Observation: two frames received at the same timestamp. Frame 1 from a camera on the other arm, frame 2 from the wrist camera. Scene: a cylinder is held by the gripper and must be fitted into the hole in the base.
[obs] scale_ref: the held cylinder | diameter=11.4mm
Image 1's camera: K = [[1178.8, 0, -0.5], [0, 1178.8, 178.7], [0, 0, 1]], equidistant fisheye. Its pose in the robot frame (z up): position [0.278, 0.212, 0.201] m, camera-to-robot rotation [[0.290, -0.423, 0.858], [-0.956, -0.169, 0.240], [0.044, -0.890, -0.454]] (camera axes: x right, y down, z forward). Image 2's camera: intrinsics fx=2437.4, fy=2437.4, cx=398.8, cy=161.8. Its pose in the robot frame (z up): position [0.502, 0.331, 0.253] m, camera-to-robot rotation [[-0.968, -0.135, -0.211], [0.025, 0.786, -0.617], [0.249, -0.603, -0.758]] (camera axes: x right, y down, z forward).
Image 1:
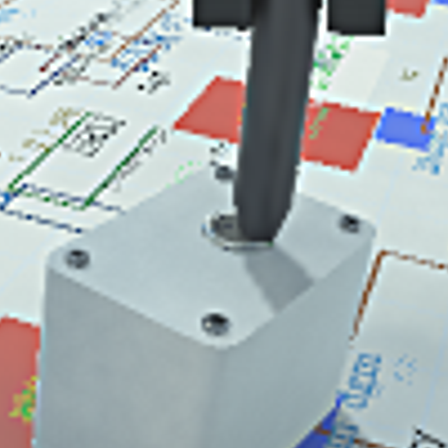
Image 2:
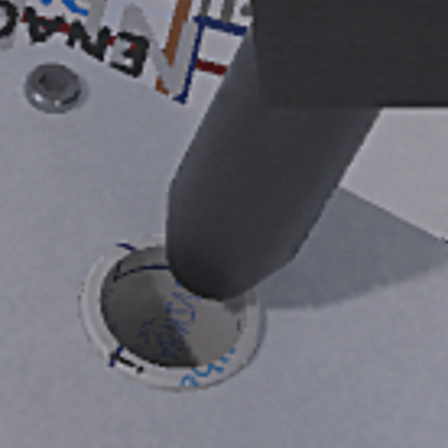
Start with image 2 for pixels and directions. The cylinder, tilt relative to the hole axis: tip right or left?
Left
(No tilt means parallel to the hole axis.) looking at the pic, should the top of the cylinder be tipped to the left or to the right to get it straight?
left
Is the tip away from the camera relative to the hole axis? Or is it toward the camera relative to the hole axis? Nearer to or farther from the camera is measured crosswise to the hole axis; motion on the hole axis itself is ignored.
Away
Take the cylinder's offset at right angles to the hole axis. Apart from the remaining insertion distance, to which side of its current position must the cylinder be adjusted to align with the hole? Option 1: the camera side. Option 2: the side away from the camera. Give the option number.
1
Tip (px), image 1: (258, 230)
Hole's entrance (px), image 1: (240, 228)
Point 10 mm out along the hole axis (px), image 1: (247, 182)
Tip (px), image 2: (210, 261)
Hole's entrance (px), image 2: (173, 306)
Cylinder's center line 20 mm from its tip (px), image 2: (290, 115)
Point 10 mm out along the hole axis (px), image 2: (196, 233)
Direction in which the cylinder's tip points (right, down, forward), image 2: [-0.35, 0.57, 0.74]
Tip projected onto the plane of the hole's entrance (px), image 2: (206, 273)
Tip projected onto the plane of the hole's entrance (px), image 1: (257, 238)
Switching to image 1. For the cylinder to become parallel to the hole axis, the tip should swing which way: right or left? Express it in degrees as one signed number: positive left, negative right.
1
